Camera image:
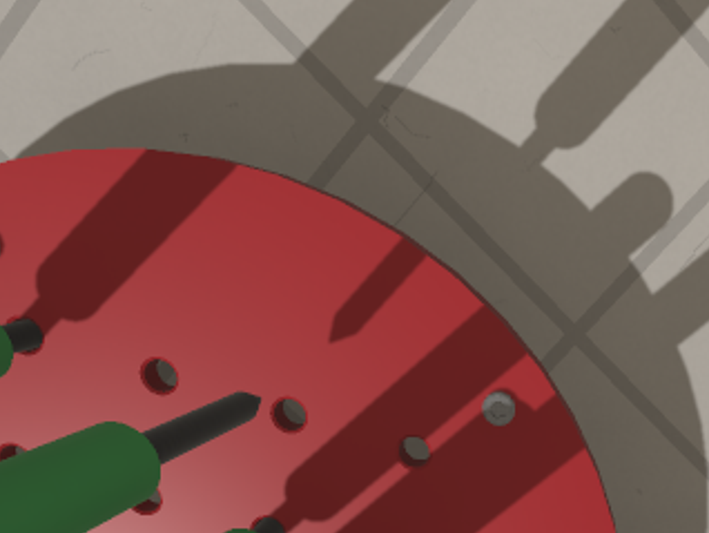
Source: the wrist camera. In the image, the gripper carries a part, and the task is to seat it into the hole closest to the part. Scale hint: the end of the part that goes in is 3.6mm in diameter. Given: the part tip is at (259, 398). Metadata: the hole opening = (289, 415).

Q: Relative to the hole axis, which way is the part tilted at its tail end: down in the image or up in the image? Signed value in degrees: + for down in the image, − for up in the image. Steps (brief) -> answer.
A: Tip at (259, 398)
50 mm back along its center line: (38, 501)
If it were straight, that would be at (101, 493)
The difference has a component of 7.7 px down in the image
At about 11.9 px/mm, that's 7.7 / 11.9 = 0.6 mm
Its tail end leans asin(0.6 / 50) = 1° that way, so its tip points up in the image
So: 1

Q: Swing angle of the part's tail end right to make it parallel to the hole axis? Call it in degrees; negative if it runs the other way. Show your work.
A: Tip at (259, 398)
50 mm back along its center line: (38, 501)
If it were straight, that would be at (101, 493)
The difference has a component of 66.7 px left
At about 11.99 px/mm, that's 66.7 / 11.99 = 5.6 mm
Its tail end leans asin(5.6 / 50) = 6° that way, so its tip points right
So: 6

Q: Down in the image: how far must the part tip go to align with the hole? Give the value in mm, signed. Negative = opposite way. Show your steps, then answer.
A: Tip at (259, 398), hole at (289, 415)
Gap along the axis ≈ 11.9 mm
Pushed straight in, it lands at (283, 384)
Its miss has a component of 31.2 px up in the image
Scale that way ≈ 7.66 px/mm
Offset = 31.2 / 7.66 = 4.1 mm
So: 4.1
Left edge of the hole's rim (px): (273, 415)
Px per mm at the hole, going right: 7.4
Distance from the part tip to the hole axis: 4.1 mm
